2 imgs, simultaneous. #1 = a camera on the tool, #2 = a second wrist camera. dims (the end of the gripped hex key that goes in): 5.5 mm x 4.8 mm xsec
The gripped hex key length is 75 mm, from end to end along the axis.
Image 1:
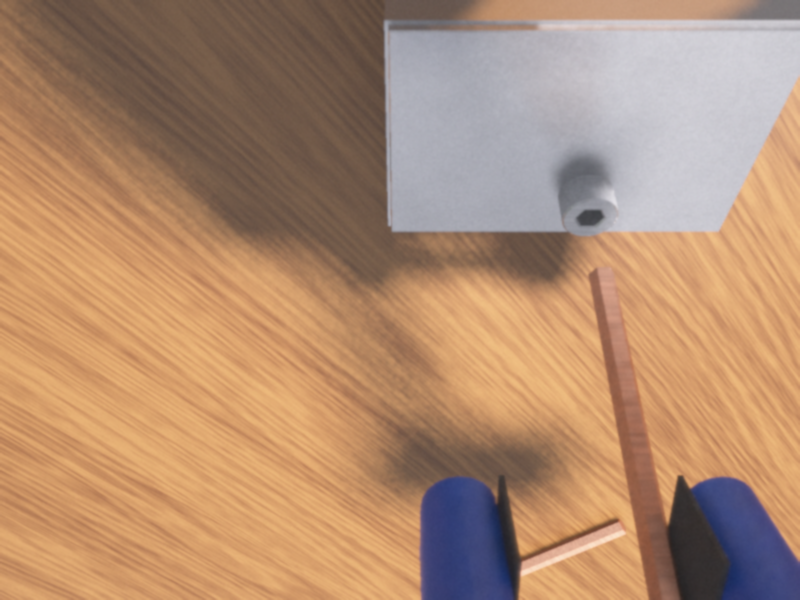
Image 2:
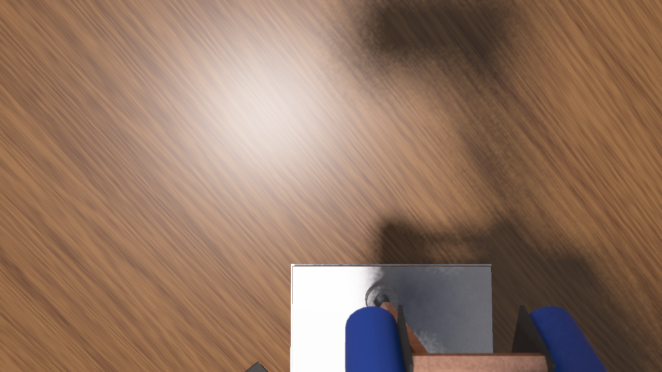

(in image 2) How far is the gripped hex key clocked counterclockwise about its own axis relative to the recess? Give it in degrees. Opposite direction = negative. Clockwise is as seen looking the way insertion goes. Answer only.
0
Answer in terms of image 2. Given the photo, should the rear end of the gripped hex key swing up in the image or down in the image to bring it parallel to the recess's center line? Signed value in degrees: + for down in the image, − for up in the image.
0
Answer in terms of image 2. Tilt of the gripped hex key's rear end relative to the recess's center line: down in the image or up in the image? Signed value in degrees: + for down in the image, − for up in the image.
0
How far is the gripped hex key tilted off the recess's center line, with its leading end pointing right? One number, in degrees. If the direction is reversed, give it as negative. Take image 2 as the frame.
0
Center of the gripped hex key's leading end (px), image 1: x=600, y=273
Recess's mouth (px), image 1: x=590, y=219
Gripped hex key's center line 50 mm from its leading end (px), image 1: x=646, y=501
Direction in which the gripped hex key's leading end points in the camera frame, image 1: [0.00, -0.81, 0.59]
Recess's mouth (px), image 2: x=382, y=302
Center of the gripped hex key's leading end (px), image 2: x=386, y=308
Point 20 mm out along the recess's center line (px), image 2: x=388, y=310
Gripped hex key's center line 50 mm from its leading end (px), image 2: x=407, y=341
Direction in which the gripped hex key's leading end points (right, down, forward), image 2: [0.00, 0.07, 1.00]
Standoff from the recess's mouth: 15.3 mm
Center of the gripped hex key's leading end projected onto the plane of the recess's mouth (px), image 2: x=382, y=302
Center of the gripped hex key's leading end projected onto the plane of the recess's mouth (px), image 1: x=590, y=218
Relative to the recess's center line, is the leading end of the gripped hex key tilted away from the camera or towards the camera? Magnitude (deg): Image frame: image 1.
0°
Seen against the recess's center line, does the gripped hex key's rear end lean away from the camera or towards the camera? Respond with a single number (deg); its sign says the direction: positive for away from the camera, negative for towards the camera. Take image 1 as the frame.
0
